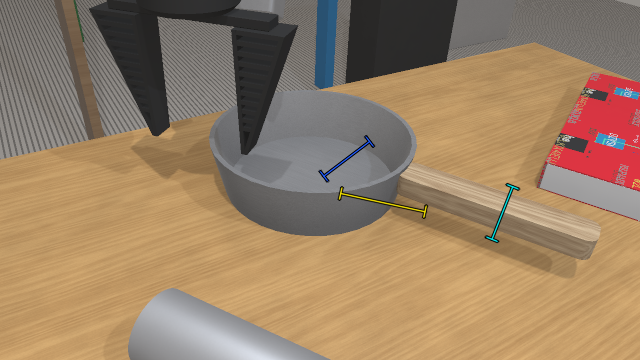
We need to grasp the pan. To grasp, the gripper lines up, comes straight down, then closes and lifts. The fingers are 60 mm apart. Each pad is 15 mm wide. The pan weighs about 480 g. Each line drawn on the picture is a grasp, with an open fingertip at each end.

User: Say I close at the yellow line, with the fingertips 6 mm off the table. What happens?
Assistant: A finger hits the pan on the way in.
